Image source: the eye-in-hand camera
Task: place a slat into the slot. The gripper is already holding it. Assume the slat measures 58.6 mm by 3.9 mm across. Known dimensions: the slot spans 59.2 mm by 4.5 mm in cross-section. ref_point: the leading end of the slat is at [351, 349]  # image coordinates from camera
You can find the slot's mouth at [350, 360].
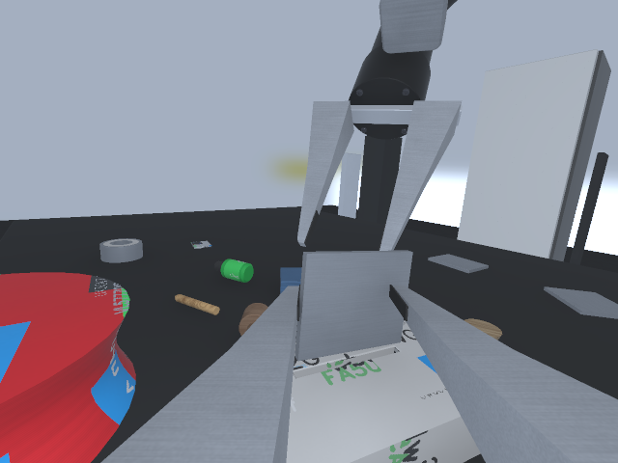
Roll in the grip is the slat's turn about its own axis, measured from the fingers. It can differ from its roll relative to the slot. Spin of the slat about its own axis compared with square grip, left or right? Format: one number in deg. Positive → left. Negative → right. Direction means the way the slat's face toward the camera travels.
-25

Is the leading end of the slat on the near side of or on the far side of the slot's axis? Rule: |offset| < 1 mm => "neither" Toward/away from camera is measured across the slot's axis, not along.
neither

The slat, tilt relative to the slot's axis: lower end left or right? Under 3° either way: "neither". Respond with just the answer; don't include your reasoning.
neither

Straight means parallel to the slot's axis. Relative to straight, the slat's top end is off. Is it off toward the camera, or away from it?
away

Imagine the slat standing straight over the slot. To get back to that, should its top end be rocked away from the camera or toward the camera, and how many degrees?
Toward the camera, 4 degrees.
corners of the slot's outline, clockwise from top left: [292, 370], [394, 345], [400, 350], [296, 377]
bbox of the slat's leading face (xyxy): [294, 339, 400, 361]
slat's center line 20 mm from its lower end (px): [355, 310]
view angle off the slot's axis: 55°
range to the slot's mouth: 15.8 cm
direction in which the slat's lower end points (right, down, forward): [-0.08, 0.99, 0.14]
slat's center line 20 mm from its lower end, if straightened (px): [355, 311]
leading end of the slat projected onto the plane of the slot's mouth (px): [350, 359]
